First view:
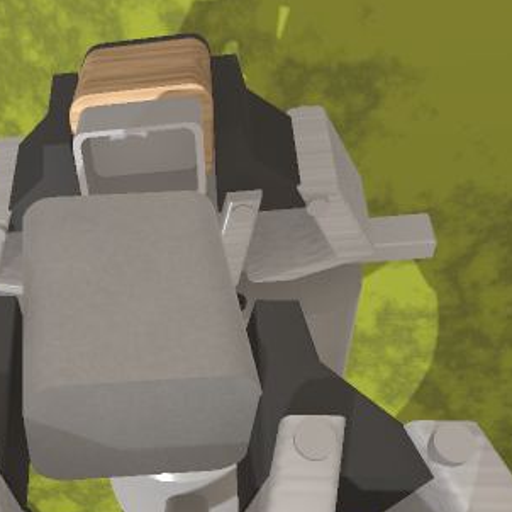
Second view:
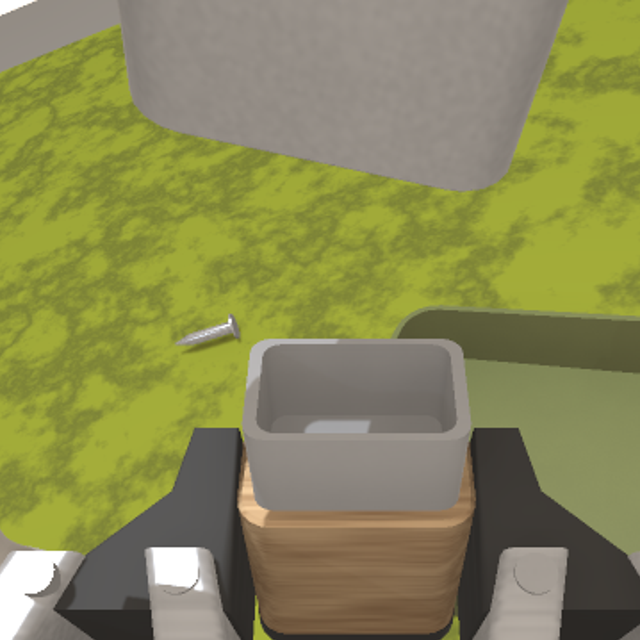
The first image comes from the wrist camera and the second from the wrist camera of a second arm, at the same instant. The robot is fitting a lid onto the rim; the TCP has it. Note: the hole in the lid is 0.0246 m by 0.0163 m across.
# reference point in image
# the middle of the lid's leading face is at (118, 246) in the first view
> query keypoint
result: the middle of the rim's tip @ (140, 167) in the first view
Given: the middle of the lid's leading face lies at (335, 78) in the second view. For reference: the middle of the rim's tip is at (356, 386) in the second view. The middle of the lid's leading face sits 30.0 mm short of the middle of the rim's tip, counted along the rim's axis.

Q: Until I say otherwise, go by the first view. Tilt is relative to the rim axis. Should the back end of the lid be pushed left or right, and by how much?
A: Left, 9°
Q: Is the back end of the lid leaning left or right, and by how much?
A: Right, 9°
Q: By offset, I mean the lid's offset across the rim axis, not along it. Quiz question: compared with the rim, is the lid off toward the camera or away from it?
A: Toward it
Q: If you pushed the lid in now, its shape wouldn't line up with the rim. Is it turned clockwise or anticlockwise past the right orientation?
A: It's turned clockwise past it.
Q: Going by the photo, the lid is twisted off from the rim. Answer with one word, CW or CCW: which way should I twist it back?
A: CCW
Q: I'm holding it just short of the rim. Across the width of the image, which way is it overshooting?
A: To the left.
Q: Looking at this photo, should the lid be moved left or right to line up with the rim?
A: It should be moved right.
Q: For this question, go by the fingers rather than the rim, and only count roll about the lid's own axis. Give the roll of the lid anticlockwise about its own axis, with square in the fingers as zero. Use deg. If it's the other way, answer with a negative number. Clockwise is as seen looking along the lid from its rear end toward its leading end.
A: -1
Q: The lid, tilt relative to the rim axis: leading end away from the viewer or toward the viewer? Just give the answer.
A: Toward
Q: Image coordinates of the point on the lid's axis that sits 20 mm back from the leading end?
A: (130, 344)
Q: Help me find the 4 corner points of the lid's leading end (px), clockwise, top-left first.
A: (19, 197), (217, 187), (204, 289), (31, 299)
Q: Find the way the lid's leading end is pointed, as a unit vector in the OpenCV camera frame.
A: [-0.08, -0.77, 0.63]
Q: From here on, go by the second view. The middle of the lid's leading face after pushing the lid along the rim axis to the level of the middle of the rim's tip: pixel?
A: (341, 372)
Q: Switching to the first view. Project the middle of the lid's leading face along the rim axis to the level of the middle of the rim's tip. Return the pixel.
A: (130, 157)
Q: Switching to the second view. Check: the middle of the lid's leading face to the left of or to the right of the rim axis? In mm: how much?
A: 1.6 mm left
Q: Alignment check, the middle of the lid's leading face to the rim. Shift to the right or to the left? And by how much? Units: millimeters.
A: 1.6 mm right
